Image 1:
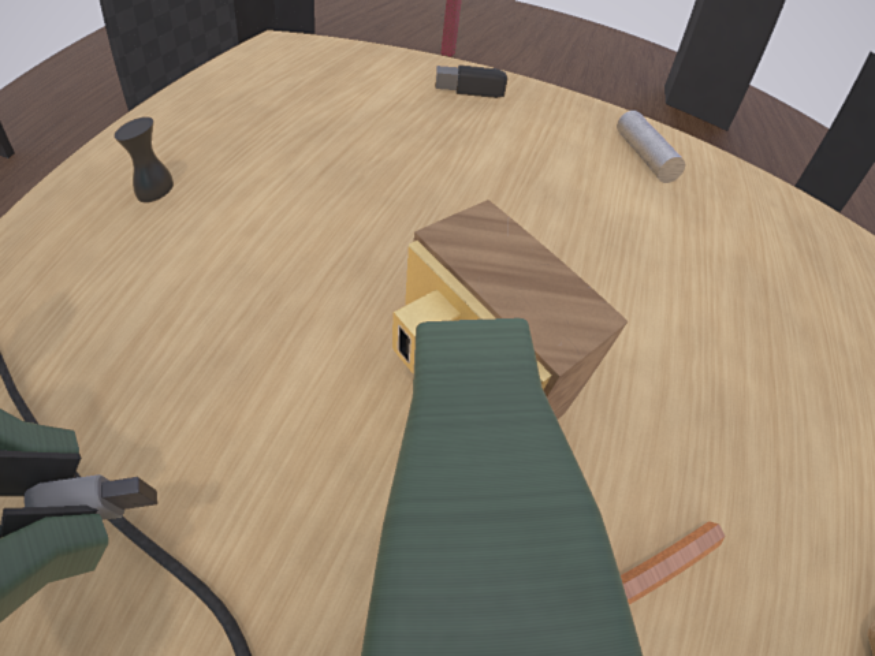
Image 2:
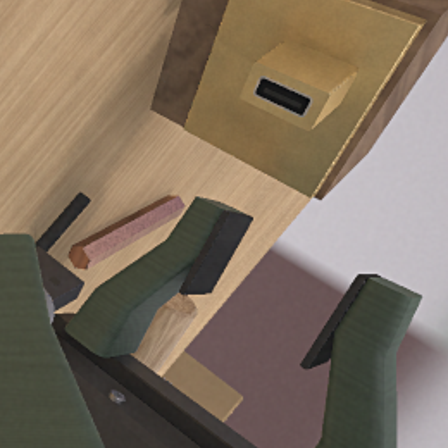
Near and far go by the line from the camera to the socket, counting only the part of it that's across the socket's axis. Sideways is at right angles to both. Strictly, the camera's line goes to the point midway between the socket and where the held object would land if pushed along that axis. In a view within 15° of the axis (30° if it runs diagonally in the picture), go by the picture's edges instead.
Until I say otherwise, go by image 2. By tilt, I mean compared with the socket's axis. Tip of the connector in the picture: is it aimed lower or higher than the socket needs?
lower

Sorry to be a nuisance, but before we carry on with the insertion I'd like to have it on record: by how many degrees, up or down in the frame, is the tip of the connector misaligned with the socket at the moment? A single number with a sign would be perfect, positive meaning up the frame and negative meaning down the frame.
-7.3°

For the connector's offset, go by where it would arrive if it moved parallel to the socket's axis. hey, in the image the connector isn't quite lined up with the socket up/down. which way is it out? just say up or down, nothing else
up

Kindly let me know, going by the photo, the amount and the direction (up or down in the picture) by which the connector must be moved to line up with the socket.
Down, 1 mm

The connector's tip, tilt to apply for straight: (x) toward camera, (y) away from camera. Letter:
x

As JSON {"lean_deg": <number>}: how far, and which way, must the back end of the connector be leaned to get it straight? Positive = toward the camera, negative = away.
{"lean_deg": -18.8}
